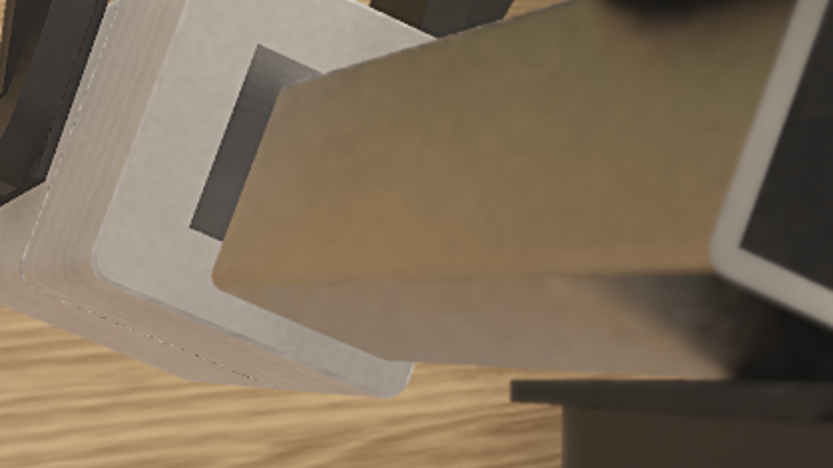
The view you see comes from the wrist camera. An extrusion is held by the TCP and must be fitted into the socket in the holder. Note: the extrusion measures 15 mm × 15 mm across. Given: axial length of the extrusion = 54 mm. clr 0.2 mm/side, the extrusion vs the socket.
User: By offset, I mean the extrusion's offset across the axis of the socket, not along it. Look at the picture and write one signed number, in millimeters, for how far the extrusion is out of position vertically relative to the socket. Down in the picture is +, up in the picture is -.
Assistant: +3.9 mm
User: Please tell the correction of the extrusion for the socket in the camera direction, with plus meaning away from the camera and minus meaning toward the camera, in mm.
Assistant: +6.0 mm
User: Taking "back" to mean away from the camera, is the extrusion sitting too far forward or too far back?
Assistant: too far forward
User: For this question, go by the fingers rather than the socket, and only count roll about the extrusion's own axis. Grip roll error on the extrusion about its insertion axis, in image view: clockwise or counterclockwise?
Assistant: clockwise
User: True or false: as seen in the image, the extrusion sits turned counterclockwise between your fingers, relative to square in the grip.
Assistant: False
